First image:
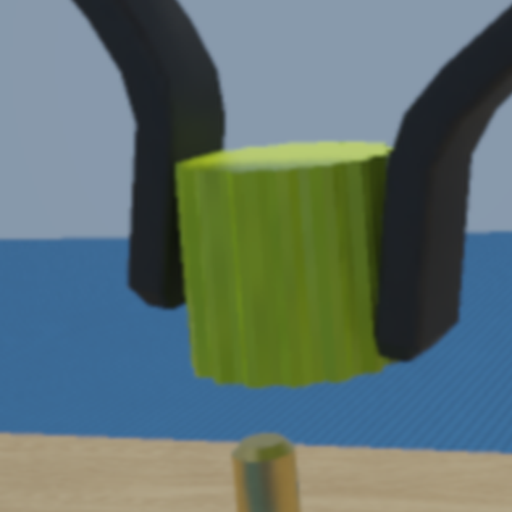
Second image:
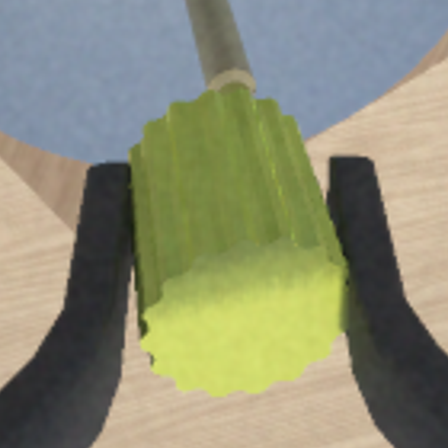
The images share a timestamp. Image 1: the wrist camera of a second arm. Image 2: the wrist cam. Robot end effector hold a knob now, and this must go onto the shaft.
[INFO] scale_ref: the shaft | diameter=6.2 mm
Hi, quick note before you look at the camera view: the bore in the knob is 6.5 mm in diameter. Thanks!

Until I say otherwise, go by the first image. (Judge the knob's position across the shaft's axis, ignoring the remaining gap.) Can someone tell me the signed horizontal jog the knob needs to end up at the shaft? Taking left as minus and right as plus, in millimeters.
-4 mm

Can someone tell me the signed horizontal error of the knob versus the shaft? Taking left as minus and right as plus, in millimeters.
+4 mm
